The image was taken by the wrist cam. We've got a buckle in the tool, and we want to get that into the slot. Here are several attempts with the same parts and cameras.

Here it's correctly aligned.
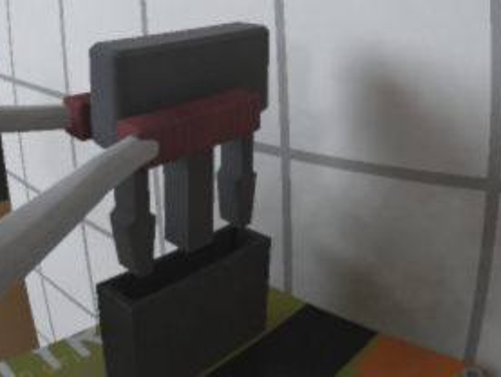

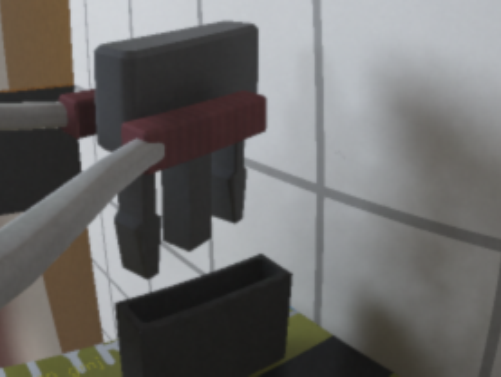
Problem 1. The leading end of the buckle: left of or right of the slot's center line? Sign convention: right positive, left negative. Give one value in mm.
-4.1
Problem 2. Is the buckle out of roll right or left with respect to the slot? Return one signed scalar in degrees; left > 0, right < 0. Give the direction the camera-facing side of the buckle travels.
-20
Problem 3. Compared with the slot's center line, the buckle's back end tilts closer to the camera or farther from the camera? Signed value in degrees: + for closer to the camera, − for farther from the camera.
0
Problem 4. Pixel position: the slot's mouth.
(207, 289)

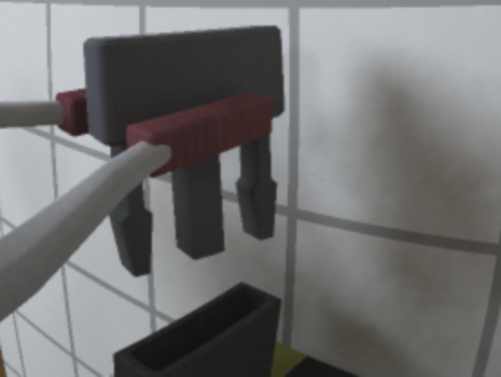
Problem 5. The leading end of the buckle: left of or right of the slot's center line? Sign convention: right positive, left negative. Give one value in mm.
-1.9
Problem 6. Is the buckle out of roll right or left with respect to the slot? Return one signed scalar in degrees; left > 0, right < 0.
19
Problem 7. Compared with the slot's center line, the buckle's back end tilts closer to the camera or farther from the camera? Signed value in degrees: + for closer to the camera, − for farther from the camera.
-4
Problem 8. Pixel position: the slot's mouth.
(205, 325)

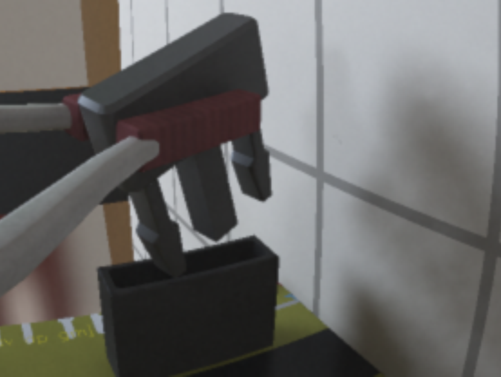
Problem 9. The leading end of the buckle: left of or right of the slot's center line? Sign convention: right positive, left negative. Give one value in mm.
5.7
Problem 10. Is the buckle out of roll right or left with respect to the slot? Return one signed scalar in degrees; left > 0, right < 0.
-20
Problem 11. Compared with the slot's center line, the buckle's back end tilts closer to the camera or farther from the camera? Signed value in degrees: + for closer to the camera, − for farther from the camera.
14
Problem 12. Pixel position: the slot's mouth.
(189, 263)
